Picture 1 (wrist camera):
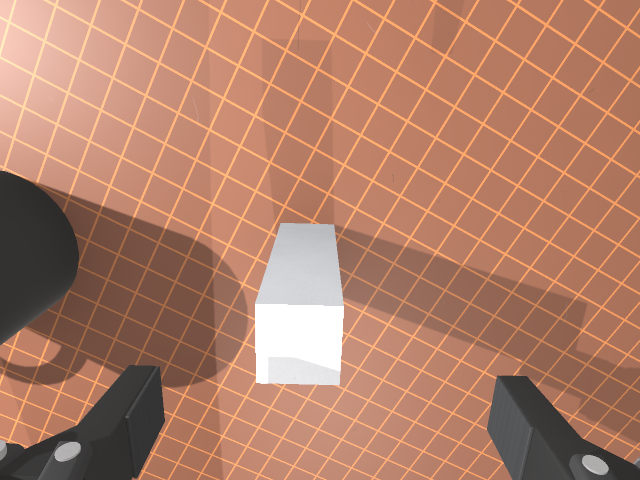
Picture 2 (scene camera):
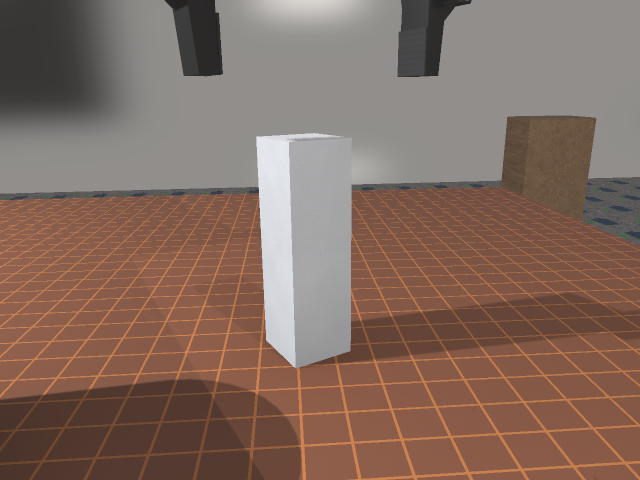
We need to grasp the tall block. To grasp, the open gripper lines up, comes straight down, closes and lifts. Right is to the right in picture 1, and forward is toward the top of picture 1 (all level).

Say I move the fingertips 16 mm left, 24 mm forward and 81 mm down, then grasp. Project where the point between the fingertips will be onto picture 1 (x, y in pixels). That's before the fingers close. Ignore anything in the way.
[289, 233]

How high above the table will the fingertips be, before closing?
42 mm

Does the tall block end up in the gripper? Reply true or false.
true

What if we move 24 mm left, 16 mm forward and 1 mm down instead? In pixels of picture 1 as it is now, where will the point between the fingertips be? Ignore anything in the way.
[241, 346]

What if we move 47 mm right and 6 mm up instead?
[501, 413]

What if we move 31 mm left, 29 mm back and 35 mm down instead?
[243, 402]

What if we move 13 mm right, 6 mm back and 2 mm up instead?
[372, 422]

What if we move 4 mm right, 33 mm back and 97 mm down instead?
[331, 329]

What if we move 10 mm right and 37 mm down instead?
[353, 332]

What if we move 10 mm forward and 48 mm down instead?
[325, 294]
